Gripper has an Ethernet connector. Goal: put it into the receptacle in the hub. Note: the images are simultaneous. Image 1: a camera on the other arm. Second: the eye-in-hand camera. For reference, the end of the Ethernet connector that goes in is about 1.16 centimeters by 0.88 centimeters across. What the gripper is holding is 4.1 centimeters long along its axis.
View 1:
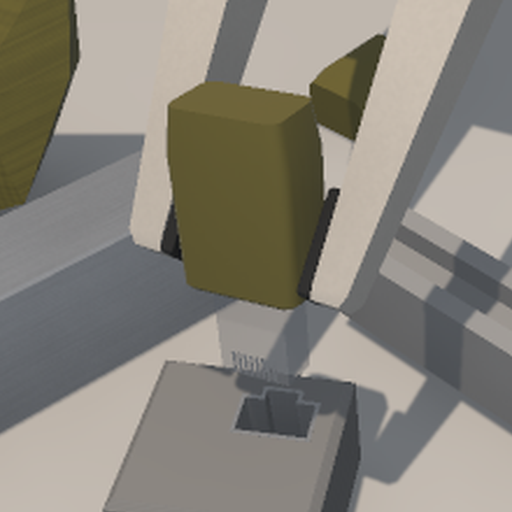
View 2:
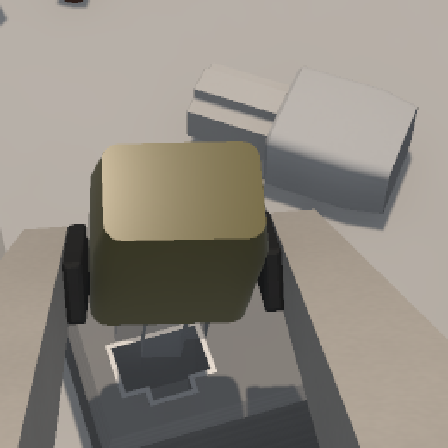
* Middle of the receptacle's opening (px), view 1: (275, 417)
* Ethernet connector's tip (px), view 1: (266, 367)
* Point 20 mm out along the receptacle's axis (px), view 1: (259, 329)
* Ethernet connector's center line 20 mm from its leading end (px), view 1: (254, 249)
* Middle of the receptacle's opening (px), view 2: (160, 358)
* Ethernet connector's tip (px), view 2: (158, 316)
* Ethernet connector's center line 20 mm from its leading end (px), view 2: (169, 262)
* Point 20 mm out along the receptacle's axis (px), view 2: (156, 281)
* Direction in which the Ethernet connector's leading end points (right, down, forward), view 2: [-0.01, 0.42, 0.91]
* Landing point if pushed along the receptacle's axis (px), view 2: (161, 359)
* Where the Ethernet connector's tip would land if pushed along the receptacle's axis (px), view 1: (275, 416)

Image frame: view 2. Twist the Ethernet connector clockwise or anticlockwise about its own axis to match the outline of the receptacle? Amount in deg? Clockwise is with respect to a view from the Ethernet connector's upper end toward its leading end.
14.0° anticlockwise

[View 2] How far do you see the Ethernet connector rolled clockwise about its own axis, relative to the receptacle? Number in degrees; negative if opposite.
14.0

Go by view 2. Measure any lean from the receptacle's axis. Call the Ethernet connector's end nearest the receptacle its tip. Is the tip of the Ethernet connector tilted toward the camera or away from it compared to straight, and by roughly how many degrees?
Away from the camera, 12.2°

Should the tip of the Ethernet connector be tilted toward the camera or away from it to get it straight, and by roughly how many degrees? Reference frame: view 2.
Toward the camera, 12.2°

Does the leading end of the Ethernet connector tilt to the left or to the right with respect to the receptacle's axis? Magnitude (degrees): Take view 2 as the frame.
4.4° left

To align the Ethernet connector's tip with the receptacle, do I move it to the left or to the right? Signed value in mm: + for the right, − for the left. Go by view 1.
0

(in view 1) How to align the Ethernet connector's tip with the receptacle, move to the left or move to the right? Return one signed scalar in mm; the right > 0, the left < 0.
0
